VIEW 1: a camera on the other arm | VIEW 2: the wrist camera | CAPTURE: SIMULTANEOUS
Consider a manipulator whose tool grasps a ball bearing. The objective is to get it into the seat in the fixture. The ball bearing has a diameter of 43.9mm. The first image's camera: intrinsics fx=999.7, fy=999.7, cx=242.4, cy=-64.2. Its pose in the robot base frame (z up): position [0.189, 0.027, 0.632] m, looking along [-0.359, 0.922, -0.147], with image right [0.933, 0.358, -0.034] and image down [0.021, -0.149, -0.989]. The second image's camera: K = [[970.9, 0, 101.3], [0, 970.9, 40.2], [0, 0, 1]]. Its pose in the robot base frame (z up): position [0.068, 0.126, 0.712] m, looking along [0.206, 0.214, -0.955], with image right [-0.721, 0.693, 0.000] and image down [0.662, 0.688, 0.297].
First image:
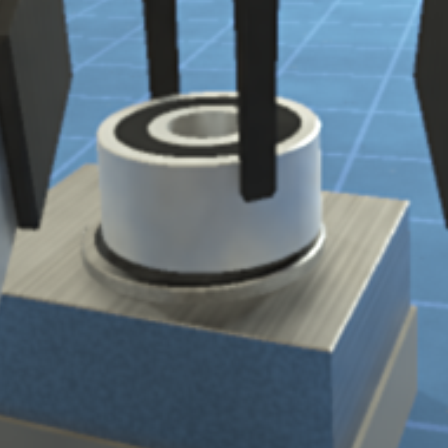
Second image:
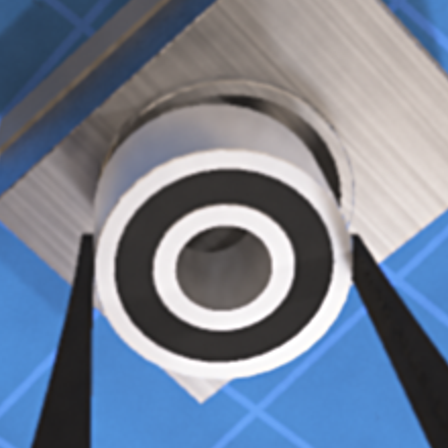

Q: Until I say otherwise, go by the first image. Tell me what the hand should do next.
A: Shift the ball bearing 1.9 mm left and 2.8 mm farther from the camera. Then slide it straight in.
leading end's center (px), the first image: [212, 220]
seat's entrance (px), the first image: [203, 229]
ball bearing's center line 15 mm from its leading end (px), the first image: [209, 149]
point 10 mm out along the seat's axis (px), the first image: [201, 182]
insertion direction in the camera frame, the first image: [0.03, 0.99, 0.15]
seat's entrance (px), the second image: [225, 202]
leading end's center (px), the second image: [210, 213]
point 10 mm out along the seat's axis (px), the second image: [232, 227]
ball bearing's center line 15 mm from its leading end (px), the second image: [220, 253]
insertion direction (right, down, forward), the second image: [0.00, -0.30, 0.95]
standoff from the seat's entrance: 2.9 mm
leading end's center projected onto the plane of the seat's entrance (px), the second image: [208, 206]
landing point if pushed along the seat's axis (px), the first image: [212, 234]
